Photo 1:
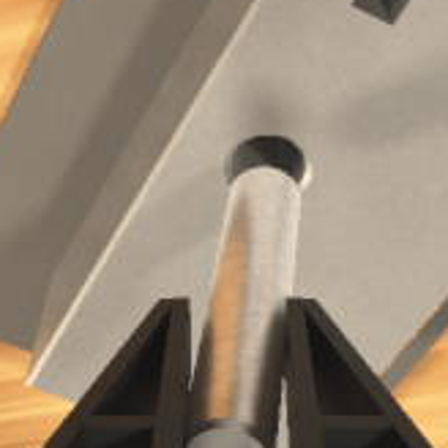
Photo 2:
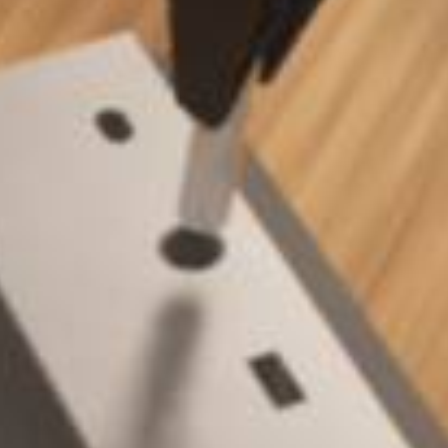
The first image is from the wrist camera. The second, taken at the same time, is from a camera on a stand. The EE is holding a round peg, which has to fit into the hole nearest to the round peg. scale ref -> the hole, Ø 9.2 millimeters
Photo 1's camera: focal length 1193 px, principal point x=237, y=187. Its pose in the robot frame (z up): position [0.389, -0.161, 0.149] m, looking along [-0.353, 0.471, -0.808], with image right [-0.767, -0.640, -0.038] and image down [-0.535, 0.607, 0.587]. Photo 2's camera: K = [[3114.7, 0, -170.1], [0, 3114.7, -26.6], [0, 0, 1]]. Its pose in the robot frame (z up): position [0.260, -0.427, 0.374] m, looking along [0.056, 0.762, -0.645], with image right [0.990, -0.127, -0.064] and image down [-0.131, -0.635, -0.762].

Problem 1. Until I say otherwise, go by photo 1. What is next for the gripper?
Swing the round peg's tail end 3° to the right and 6° further from the camera, pivoting on its tip. Move the round peg 1.8 mm further from the camera. Then push it straight in.
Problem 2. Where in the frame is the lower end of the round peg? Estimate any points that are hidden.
x=265, y=195
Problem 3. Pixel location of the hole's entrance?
x=268, y=169
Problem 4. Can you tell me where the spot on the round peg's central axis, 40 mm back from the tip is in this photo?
x=231, y=426
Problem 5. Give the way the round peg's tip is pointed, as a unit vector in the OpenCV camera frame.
[0.09, -0.50, 0.86]
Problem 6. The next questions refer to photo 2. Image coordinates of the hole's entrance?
x=191, y=247
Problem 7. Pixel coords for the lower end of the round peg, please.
x=202, y=215
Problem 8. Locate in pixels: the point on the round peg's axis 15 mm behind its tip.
x=215, y=146
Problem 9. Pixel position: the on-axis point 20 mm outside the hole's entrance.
x=193, y=152
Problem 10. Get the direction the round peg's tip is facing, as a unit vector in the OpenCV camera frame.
[-0.05, 0.74, 0.67]
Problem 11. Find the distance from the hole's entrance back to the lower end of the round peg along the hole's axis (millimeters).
7.7 mm
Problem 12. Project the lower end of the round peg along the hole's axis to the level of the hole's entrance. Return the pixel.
x=202, y=251
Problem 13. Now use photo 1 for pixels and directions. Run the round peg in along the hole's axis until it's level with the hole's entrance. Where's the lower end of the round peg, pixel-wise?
x=266, y=157
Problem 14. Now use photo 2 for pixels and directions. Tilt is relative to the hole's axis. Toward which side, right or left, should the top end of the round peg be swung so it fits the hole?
left
